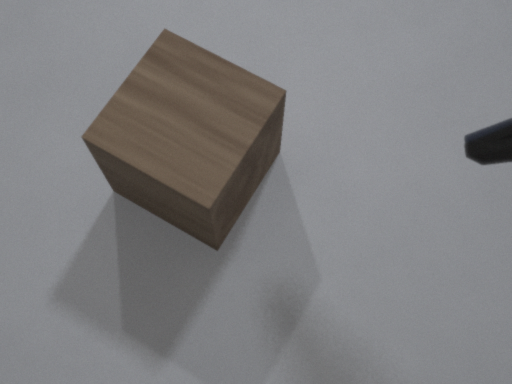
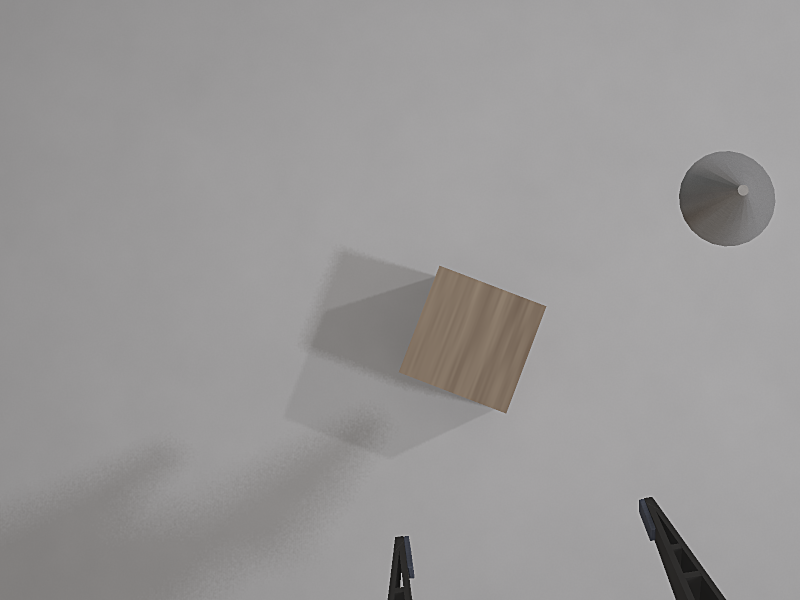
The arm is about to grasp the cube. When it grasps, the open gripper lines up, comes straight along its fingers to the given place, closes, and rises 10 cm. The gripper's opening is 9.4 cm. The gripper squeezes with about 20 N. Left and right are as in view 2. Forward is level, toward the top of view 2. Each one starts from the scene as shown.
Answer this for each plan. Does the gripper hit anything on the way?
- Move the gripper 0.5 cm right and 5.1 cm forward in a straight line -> No
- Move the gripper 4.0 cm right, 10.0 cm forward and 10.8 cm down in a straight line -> Yes
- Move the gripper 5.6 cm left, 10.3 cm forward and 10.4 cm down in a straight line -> Yes
